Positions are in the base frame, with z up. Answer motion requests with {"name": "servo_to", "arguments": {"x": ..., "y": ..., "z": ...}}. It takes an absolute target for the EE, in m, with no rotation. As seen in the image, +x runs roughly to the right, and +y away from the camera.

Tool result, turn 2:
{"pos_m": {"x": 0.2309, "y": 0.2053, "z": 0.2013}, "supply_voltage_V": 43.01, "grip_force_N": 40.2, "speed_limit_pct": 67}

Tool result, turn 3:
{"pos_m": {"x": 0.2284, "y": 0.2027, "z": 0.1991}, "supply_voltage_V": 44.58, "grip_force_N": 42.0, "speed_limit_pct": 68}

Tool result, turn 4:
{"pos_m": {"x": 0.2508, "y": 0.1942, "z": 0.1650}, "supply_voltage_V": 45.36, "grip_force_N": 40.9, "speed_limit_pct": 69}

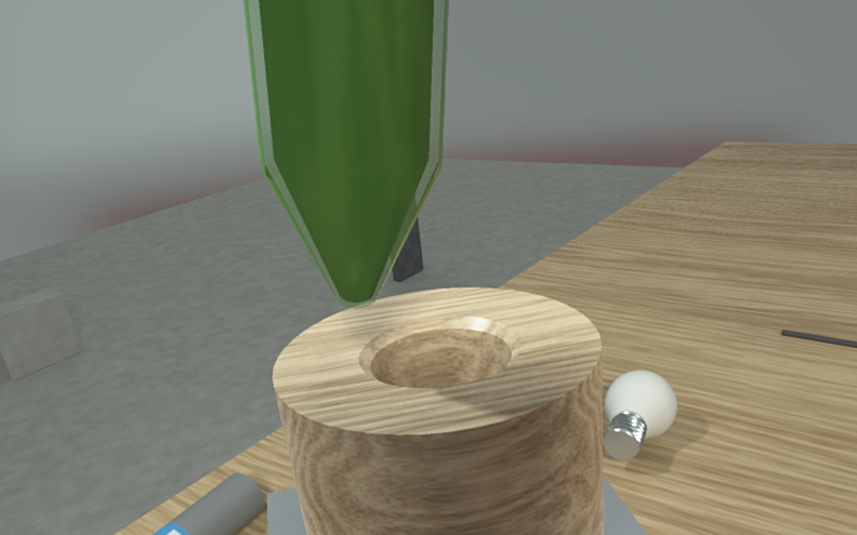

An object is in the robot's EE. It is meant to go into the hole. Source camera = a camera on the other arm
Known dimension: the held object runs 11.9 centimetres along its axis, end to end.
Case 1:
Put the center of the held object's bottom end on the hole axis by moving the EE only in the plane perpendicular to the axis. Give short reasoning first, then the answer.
Now at {"x": 0.2508, "y": 0.1942, "z": 0.1650}
Move by {"x": 0.0147, "y": 0.0141, "z": 0.0000}
x: 0.2508 + 0.0147 = 0.2655
y: 0.1942 + 0.0141 = 0.2083
z: 0.1650 + 0.0000 = 0.1650
So: {"name": "servo_to", "arguments": {"x": 0.2655, "y": 0.2083, "z": 0.1650}}

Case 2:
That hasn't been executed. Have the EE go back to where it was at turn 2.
{"name": "servo_to", "arguments": {"x": 0.2309, "y": 0.2053, "z": 0.2013}}
